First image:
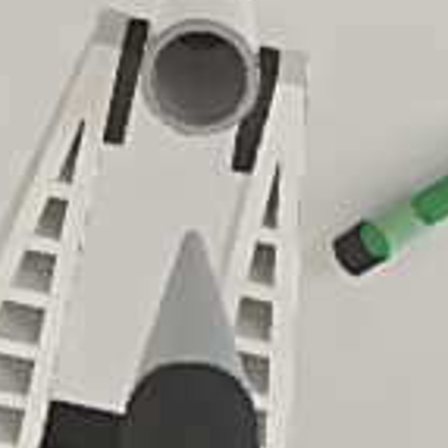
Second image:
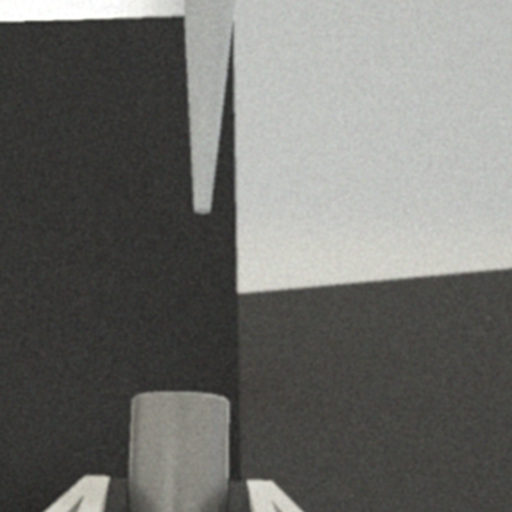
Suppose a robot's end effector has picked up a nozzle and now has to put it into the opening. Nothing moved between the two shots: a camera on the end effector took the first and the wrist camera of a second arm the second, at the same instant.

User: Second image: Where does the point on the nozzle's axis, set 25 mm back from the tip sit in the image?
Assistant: (208, 31)
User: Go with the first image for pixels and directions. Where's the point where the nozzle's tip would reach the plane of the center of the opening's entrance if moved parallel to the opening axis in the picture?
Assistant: (195, 184)
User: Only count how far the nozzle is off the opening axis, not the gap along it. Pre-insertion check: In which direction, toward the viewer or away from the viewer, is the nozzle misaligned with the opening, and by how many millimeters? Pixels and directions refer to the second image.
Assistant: Toward the viewer, 11.2 mm
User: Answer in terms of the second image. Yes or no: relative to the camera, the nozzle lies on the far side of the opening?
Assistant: No
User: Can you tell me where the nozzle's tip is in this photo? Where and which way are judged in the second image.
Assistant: (202, 210)
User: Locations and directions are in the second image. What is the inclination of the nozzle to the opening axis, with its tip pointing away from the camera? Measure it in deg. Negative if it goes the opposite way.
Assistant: 1
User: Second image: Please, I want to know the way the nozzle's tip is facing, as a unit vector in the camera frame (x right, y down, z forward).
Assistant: [-0.04, 0.97, -0.23]
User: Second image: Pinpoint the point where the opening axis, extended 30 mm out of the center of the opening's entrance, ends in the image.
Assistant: (186, 185)
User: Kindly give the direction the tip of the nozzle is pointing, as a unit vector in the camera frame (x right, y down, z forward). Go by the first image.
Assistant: [0.02, -0.22, 0.97]
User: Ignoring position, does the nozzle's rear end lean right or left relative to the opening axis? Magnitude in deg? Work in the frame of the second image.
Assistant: right, 1 deg
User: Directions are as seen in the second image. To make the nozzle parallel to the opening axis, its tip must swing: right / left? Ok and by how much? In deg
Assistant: right, 1 deg
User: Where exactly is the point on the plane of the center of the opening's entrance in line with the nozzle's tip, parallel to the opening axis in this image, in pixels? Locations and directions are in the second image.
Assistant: (198, 385)
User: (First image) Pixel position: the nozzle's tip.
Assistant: (192, 239)
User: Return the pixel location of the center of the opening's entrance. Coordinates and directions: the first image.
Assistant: (199, 78)
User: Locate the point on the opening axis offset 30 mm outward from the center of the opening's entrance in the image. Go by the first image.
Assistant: (196, 140)
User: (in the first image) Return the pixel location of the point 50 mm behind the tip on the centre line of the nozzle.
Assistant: (190, 438)
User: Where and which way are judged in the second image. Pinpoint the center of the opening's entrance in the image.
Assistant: (180, 398)
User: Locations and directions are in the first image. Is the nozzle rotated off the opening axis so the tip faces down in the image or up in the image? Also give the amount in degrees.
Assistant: up, 1 deg
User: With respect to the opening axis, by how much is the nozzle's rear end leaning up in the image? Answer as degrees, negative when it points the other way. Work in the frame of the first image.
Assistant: -1
